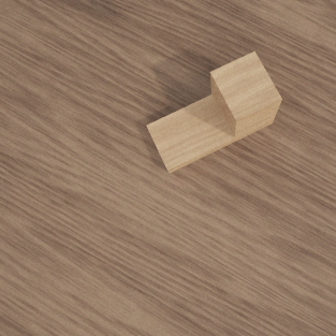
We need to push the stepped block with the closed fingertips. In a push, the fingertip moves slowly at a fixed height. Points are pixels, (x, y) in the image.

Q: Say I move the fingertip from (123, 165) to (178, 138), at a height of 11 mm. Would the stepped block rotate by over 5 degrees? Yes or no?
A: No
